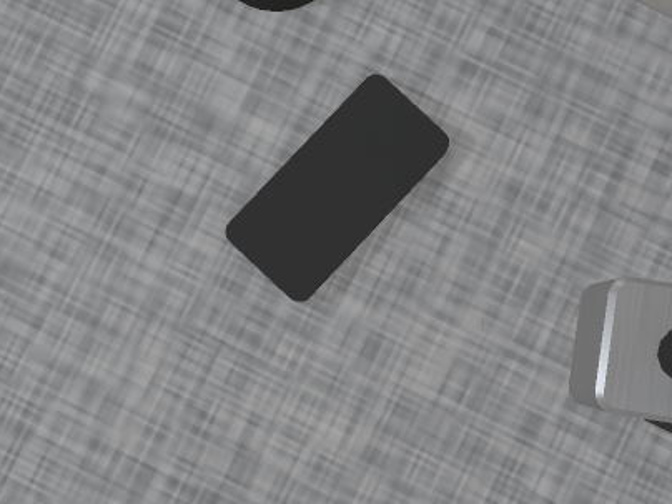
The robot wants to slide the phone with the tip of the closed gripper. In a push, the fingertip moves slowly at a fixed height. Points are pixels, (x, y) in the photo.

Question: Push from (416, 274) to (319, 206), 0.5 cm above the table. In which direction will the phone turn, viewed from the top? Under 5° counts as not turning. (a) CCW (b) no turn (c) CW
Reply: c
